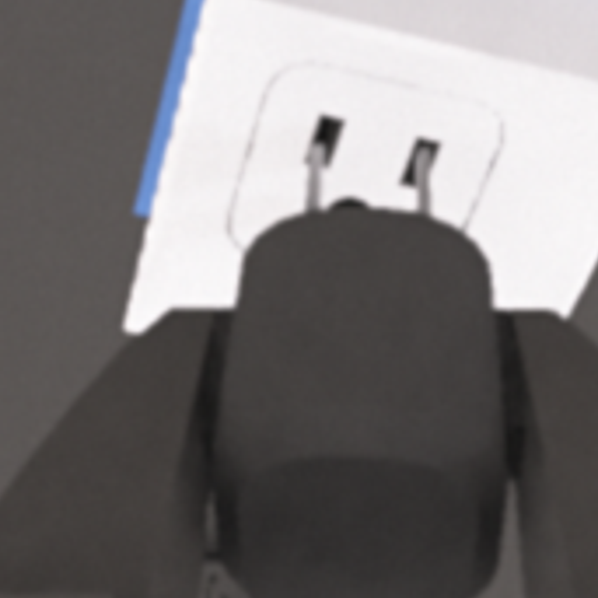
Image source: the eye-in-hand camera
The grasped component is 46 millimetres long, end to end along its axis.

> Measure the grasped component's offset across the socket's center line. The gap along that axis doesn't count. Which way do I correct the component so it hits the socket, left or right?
left
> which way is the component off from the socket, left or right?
right
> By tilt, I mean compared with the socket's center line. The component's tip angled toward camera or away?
toward
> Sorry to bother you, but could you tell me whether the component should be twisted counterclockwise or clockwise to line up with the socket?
Clockwise
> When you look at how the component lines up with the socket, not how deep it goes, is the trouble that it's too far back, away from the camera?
No
